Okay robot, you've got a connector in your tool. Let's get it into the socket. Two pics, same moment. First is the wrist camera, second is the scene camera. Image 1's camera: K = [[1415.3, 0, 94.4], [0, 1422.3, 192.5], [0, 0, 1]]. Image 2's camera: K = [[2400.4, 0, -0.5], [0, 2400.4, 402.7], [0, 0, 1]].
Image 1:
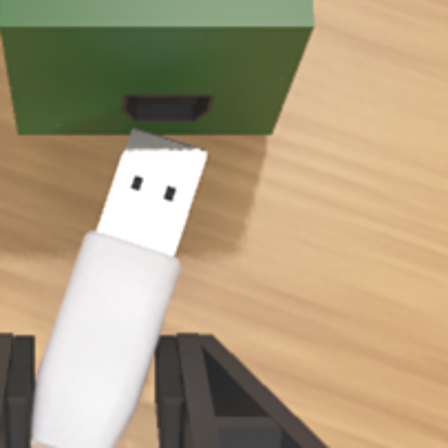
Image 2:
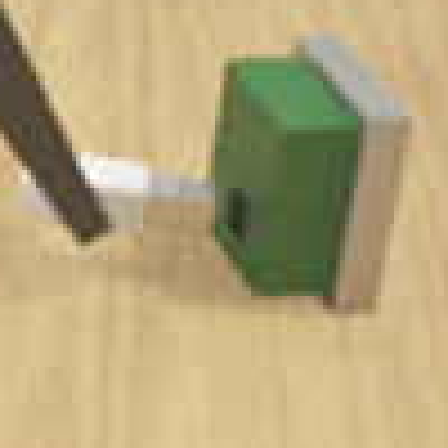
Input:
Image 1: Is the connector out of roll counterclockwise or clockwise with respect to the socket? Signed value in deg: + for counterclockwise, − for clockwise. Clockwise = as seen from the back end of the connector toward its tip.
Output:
0

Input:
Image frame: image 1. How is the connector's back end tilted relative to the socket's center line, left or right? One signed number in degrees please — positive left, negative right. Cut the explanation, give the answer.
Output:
+18

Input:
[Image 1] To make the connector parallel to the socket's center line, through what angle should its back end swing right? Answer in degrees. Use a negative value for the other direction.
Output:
+18
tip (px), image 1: (168,149)
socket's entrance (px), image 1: (166,108)
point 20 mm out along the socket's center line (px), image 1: (169,291)
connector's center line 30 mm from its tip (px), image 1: (77,421)
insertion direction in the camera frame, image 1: [0.00, -0.96, 0.27]
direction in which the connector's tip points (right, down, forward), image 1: [0.32, -0.91, 0.27]
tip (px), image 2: (212,209)
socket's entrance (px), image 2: (238,216)
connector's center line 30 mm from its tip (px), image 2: (42,188)
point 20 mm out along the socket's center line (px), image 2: (131,220)
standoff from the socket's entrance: 5.1 mm
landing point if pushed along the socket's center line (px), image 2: (240,208)
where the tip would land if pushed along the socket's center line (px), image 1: (167,103)
